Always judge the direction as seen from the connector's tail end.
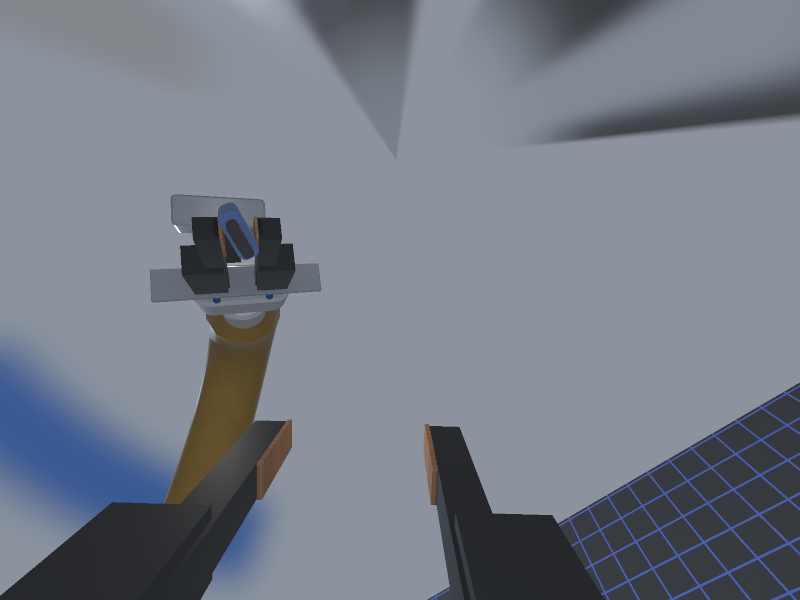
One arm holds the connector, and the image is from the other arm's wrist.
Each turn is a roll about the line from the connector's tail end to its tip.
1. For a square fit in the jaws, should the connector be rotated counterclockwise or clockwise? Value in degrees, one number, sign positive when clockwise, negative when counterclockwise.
-25

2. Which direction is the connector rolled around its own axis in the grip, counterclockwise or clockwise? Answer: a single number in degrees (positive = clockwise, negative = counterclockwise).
25
